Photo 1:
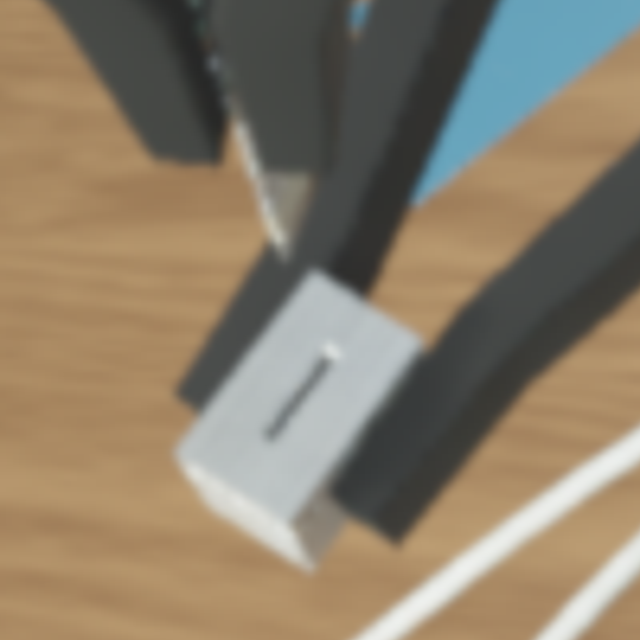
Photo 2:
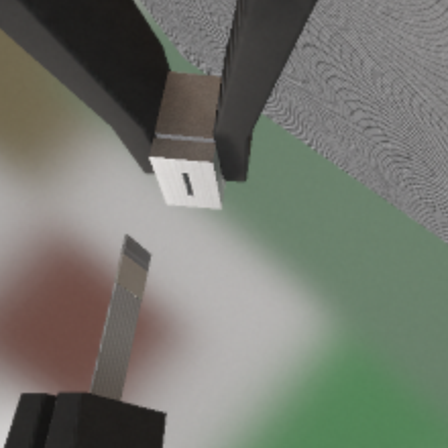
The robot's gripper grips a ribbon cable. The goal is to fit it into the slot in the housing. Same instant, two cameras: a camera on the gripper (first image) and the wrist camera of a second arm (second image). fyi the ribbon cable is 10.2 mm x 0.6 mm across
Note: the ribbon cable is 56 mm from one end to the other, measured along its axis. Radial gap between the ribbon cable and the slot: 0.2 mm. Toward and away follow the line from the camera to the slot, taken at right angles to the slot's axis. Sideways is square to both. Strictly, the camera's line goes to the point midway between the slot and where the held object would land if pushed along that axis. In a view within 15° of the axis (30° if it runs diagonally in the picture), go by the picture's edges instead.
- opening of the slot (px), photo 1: (300, 395)
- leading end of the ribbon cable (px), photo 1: (302, 209)
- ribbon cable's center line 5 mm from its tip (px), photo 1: (296, 188)
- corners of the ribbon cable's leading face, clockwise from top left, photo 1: (318, 160), (324, 162), (286, 258), (280, 256)
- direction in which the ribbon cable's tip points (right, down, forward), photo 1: [-0.12, 0.32, 0.94]
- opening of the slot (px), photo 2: (188, 184)
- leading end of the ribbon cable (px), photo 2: (138, 244)
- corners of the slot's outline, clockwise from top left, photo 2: (182, 173), (187, 174), (193, 195), (188, 195)
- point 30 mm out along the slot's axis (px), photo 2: (164, 309)
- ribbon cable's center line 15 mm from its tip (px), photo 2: (123, 317)
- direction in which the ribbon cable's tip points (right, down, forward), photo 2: [0.05, -0.89, 0.45]
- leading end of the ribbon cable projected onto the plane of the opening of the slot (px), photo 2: (157, 158)
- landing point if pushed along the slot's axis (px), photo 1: (325, 282)

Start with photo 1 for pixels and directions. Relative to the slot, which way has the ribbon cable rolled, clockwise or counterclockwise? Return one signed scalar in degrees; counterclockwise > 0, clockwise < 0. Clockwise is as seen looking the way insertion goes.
16

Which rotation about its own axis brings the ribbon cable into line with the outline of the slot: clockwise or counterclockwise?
clockwise

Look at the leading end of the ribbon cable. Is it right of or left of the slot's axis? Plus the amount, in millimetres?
6.0 mm right

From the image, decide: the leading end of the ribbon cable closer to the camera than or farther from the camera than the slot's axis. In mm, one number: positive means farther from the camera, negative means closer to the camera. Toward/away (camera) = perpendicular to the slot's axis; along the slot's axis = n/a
10.7

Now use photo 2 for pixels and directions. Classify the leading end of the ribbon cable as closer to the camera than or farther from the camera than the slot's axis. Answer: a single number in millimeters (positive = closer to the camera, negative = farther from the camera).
9.7

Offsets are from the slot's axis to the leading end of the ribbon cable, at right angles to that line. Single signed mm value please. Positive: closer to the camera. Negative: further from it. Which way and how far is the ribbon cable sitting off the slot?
9.7
